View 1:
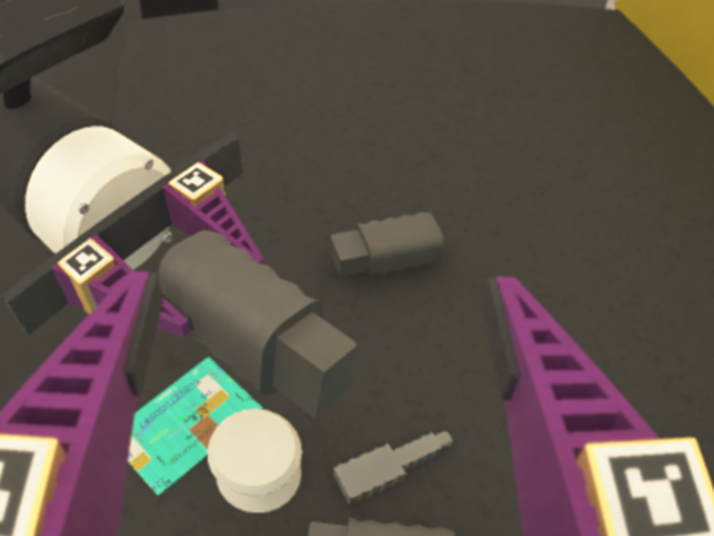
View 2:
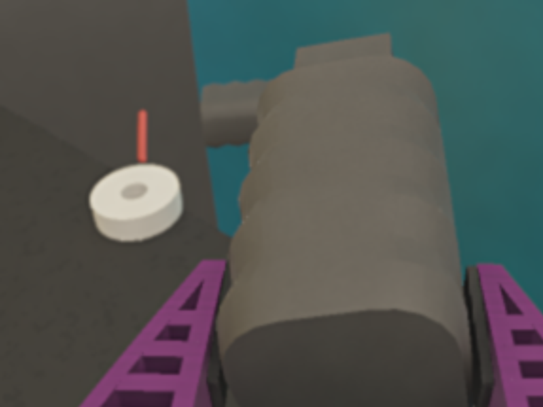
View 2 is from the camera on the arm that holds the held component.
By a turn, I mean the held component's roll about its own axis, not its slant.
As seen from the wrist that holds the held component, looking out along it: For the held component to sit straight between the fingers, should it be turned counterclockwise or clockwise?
Clockwise
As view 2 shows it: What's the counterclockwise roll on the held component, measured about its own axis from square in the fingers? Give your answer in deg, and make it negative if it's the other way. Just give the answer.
12
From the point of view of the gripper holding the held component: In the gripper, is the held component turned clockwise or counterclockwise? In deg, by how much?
Counterclockwise, 12°
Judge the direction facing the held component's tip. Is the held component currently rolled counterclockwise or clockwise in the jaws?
Clockwise
